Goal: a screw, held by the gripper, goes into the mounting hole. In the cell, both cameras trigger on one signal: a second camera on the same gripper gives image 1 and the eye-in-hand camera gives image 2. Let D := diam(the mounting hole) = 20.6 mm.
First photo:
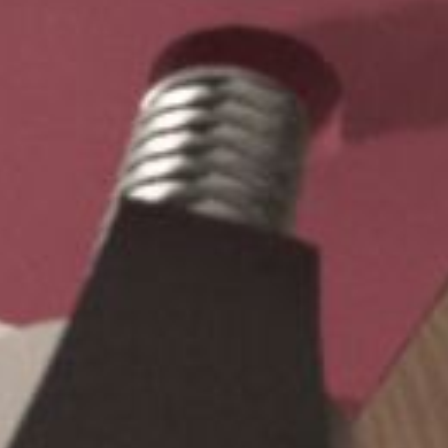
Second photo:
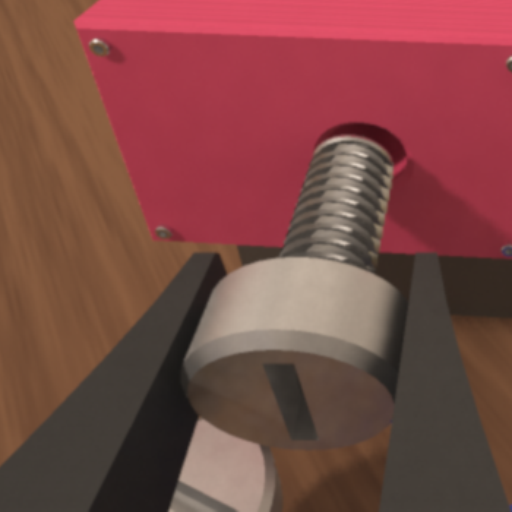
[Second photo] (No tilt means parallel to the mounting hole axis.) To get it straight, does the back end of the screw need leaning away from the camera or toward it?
Toward the camera
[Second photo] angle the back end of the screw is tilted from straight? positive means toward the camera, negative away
-3°
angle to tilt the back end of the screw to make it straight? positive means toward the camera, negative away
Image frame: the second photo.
+3°
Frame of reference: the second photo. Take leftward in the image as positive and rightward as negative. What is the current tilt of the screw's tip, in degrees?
4°
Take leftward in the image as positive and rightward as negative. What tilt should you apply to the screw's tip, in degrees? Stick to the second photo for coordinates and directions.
-4°
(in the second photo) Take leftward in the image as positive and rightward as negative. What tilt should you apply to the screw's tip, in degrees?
-4°
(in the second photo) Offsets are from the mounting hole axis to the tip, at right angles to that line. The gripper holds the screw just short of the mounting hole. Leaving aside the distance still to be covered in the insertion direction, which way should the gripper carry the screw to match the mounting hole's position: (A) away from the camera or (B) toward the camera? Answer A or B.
A
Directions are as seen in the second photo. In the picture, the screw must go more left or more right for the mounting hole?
More right
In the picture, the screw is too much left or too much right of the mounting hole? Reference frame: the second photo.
Too much left
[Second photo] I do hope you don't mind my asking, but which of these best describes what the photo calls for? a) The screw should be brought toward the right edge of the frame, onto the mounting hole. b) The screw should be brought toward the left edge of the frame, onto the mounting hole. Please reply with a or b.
a
